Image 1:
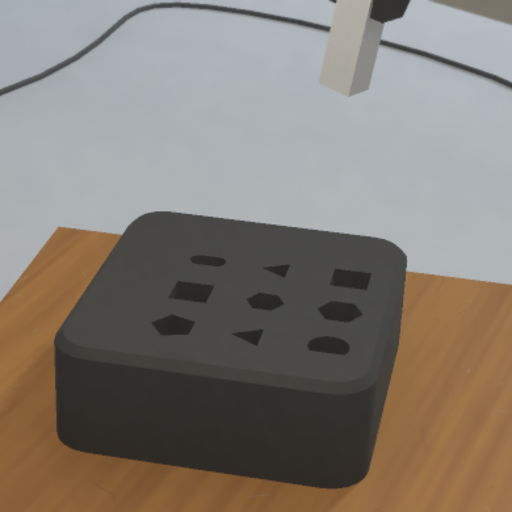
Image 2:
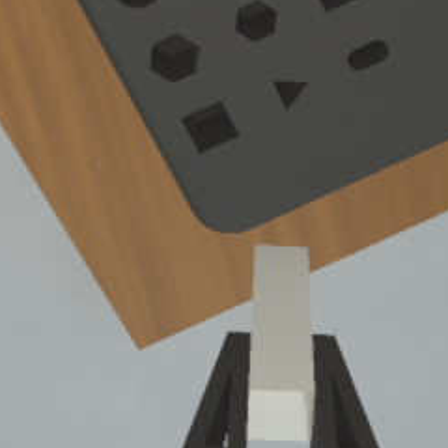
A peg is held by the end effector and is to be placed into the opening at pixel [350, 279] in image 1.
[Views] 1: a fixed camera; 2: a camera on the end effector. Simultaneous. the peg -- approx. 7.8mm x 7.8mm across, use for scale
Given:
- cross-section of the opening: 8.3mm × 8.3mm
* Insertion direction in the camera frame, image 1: [-0.05, 0.88, 0.48]
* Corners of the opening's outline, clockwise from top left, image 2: [180, 118], [221, 100], [239, 136], [199, 154]
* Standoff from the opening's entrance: 42 mm
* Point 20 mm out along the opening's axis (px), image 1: [357, 196]
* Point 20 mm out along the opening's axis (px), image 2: [218, 179]
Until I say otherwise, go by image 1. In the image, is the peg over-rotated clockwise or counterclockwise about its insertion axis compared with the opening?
clockwise
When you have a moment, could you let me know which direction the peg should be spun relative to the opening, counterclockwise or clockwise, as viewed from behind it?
Counterclockwise
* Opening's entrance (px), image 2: [210, 127]
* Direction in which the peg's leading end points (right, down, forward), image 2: [0.00, -0.38, 0.92]
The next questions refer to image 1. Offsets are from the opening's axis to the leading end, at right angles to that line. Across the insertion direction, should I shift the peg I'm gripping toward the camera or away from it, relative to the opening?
I should shift it toward the camera.
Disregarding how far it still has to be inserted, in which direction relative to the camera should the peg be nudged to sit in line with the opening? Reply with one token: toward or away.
toward
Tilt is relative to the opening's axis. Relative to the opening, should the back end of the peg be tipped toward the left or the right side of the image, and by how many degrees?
Toward the left side, 8 degrees
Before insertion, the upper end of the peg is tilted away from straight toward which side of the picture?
Right
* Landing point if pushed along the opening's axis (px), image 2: [249, 140]
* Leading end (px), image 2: [280, 268]
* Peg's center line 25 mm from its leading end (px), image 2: [280, 394]
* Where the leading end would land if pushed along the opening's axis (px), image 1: [330, 264]
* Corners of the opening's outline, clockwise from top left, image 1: [335, 268], [371, 273], [366, 290], [329, 285]
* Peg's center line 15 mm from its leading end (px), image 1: [359, 19]
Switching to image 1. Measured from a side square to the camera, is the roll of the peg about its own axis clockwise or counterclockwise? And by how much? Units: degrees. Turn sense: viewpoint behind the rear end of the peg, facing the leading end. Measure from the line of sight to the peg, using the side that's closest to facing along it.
Clockwise, 29 deg
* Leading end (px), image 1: [343, 86]
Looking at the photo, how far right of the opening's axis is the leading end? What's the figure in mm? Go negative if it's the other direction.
-5
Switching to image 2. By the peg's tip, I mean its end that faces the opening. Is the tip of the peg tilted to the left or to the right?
The tip is tilted to the right.
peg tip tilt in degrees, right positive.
8
